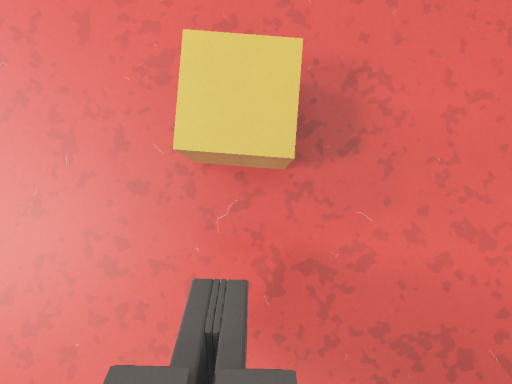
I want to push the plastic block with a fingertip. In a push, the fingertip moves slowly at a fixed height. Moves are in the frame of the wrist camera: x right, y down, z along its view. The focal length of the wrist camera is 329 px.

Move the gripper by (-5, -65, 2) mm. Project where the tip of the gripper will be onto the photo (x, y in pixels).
(207, 105)

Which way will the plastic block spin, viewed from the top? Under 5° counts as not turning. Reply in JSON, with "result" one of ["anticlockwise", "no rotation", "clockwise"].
{"result": "clockwise"}
